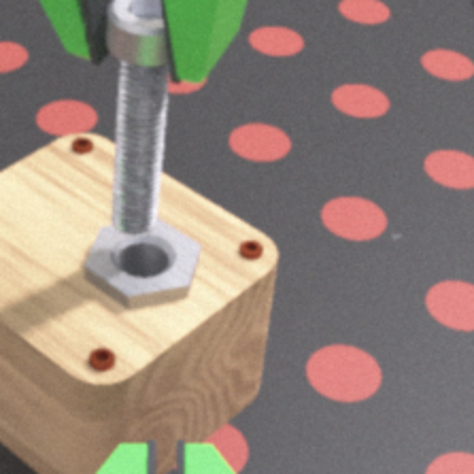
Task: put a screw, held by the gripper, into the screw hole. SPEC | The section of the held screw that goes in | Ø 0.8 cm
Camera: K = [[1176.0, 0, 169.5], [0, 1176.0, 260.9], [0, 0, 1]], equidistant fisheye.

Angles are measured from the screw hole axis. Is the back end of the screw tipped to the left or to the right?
right
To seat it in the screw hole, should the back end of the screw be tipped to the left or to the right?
left
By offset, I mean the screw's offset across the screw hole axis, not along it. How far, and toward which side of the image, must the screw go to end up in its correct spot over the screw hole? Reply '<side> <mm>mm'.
right 1.9mm
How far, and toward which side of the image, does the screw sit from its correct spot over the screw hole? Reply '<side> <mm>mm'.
left 1.9mm
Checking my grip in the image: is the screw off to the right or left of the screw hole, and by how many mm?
Left, 1.9 mm
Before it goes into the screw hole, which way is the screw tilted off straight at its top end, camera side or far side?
Camera side
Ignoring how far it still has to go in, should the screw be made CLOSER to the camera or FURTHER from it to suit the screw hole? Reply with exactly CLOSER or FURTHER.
CLOSER
